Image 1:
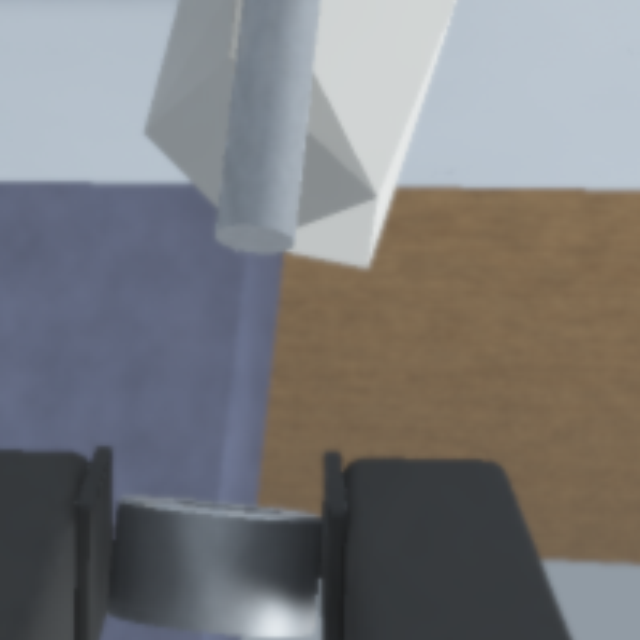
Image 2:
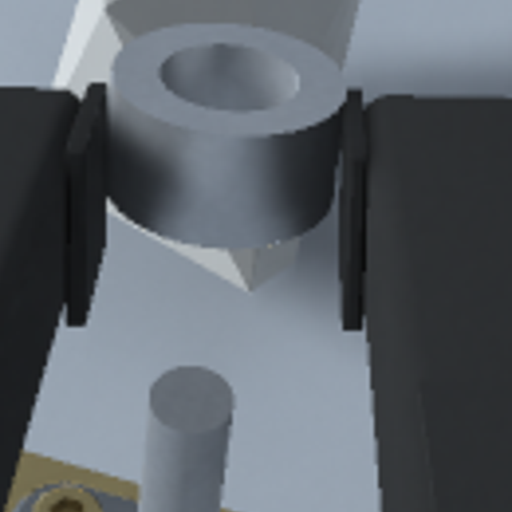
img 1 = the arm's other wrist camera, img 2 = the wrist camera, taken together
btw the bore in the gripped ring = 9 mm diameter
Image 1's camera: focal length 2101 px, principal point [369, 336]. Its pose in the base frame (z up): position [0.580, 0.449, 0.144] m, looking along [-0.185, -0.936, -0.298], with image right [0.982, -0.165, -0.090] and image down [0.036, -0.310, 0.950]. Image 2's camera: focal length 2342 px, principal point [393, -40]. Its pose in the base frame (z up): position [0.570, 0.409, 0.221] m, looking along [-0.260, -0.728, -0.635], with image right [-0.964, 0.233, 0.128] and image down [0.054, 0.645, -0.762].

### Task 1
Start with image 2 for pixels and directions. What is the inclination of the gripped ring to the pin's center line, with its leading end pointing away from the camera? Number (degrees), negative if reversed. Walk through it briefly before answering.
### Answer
If it were straight, the gripped ring would be seen about 44° from end-on
It's seen about 59° from end-on
Its back end leans 59 - 44 = 15° away from the camera, so its leading end points towards the camera
So: -15
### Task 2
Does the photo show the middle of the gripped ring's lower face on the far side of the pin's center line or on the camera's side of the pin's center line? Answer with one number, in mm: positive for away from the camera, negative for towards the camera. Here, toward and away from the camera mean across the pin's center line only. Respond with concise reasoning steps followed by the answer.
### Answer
Image 2: leading end at [218, 189], pin at [191, 399]
Image 1: leading end at [221, 506], pin at [254, 239]
Let g be the gap along the axis, d the offset away from image 2's camera, and s the offset to the right in image 2
s ≈ 0.2 mm
In image 2 it looks 13.6 mm out along the axis: 0.64 g + 0.77 d = 13.6
In image 1 it looks 19.5 mm out along the axis: 0.94 g + 0.34 d = 19.5
Solving: g = 20.5 mm, d = 0.6 mm
So: +0.6
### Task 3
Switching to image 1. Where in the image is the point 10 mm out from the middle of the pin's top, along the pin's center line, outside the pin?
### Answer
[240, 366]
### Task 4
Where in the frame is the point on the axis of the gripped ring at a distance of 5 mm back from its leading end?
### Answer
[214, 575]
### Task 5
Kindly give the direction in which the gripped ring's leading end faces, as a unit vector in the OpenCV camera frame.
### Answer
[0.10, -0.99, 0.05]
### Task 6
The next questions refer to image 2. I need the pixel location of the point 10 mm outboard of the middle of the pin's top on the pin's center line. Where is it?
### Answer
[202, 304]
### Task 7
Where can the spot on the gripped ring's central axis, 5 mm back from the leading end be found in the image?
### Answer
[225, 122]
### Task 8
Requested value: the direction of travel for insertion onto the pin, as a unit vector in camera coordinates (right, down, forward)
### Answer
[-0.13, 0.76, 0.63]
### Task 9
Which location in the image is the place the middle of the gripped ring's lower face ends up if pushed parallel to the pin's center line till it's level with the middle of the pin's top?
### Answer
[195, 390]
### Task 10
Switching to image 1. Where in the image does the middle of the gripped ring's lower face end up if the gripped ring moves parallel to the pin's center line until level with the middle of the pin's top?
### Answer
[252, 242]
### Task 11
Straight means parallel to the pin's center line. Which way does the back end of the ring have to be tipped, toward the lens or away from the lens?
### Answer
Toward the lens
